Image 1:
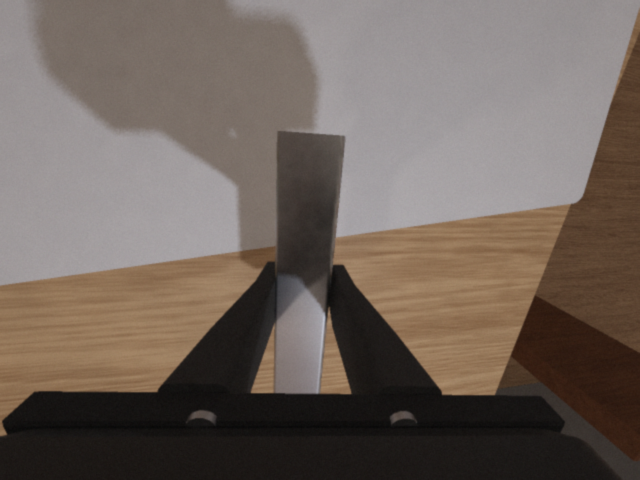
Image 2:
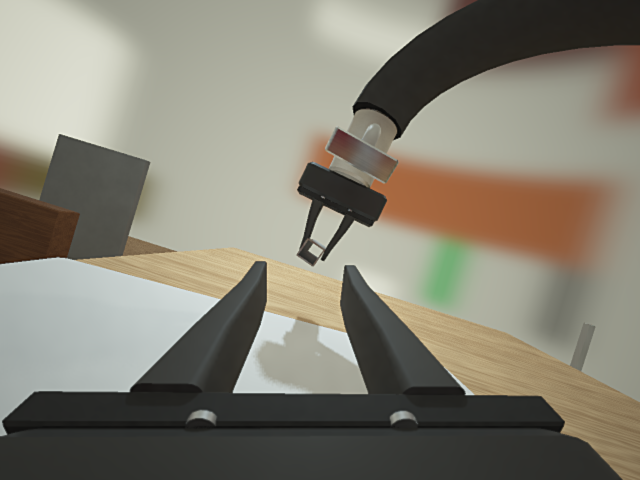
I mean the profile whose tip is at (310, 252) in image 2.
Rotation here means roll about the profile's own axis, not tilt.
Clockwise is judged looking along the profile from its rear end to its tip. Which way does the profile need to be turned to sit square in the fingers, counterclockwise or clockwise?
clockwise
